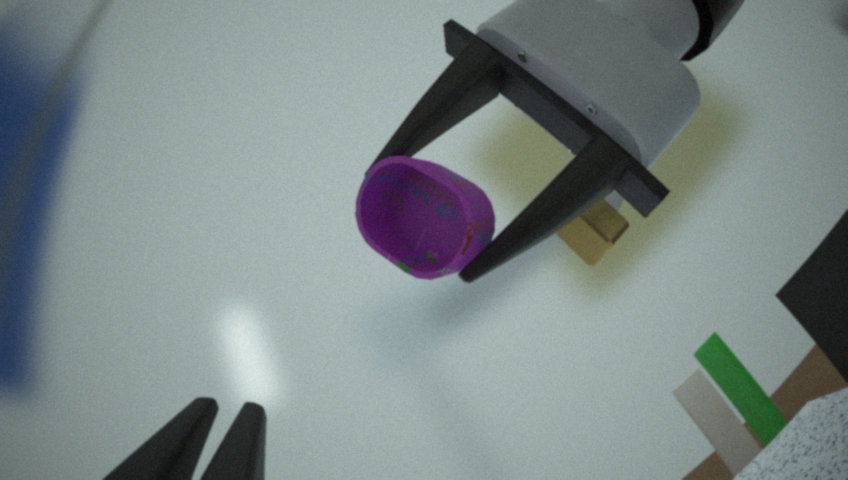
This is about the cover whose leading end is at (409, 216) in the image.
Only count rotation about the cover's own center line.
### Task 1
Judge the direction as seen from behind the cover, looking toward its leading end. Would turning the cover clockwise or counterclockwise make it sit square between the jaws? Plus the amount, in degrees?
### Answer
counterclockwise, 13°

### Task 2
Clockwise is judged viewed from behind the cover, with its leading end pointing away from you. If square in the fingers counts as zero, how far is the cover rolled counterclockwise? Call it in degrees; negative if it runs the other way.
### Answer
-13

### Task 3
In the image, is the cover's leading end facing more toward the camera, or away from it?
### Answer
toward

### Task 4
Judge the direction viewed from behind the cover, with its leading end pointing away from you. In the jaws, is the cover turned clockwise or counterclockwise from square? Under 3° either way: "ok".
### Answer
clockwise

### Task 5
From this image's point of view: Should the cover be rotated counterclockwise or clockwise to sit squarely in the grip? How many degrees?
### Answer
clockwise, 13°
